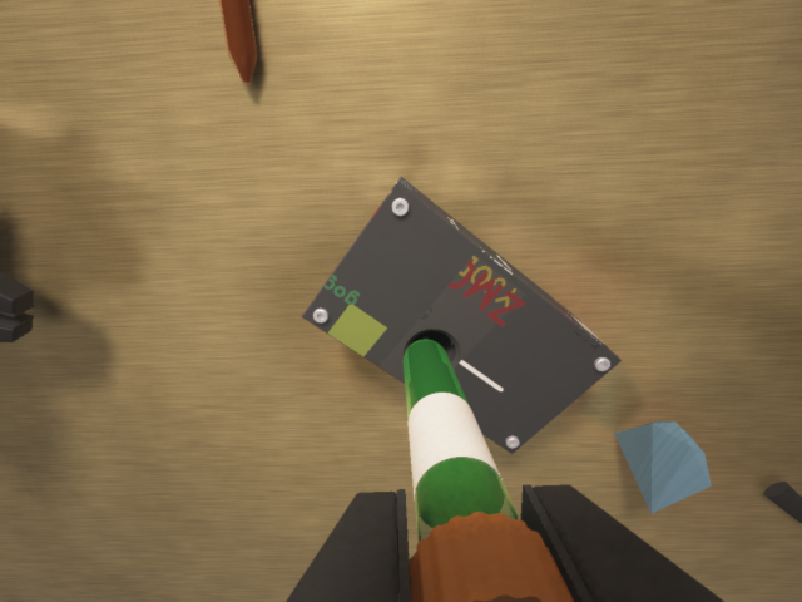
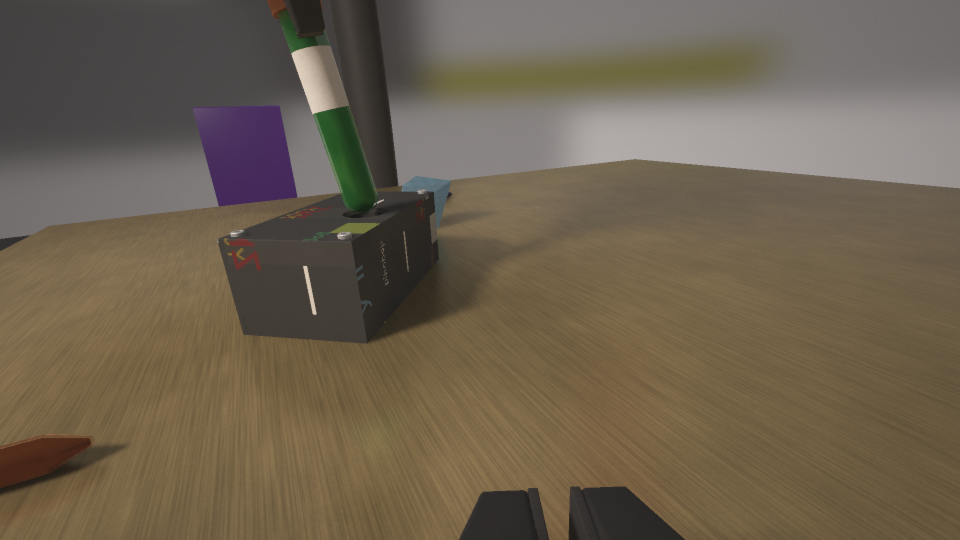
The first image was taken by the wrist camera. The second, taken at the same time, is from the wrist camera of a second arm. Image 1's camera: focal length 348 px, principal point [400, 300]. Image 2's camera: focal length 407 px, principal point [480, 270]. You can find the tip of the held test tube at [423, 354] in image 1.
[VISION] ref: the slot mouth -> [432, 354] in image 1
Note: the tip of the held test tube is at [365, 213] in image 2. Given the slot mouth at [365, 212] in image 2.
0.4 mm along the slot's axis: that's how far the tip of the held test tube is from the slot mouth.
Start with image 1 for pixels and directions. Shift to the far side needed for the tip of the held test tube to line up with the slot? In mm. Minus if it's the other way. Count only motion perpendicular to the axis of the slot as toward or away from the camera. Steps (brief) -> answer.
Image 1: leading end at [423, 354], slot at [432, 354]
Image 2: leading end at [365, 213], slot at [365, 212]
Let g be the gap along the axis, d the offset away from image 1's camera, and s the offset to the right in image 1
s ≈ -3.2 mm
In image 1 it looks -0.5 mm out along the axis: 0.51 g + 0.86 d + 0.02 s = -0.5
In image 2 it looks -0.3 mm out along the axis: 0.98 g + 0.05 d + 0.2 s = -0.3
Solving: g = 0.4 mm, d = -0.7 mm
Answer: 0.7
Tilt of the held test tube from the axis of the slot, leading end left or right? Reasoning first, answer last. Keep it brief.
Leading end at [423, 354]
50 mm back along its center line: [442, 428]
If it were straight, that would be at [430, 458]
The difference has a component of 14.8 px right
At about 4.13 px/mm, that's 14.8 / 4.13 = 3.6 mm
Its rear end leans asin(3.6 / 50) = 4° that way, so its leading end points left
Answer: left
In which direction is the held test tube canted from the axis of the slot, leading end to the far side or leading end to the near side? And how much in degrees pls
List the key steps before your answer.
If it were straight, the held test tube would be seen about 31° from end-on
It's seen about 21° from end-on
Its rear end leans 31 - 21 = 10° to the near side, so its leading end points to the far side
Answer: 10 degrees to the far side
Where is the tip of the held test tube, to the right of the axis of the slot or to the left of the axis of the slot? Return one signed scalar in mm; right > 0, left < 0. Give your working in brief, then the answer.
Leading end at [423, 354], slot at [432, 354]
Gap along the axis ≈ 0.4 mm
Pushed straight in, it lands at [423, 353]
Its miss has a component of 8.4 px left
Scale that way ≈ 2.63 px/mm
Offset = 8.4 / 2.63 = 3.2 mm
Answer: -3.2
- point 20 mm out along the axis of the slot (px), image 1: [435, 386]
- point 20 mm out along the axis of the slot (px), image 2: [359, 171]
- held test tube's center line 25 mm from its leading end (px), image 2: [348, 161]
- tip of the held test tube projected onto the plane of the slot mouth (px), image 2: [365, 214]
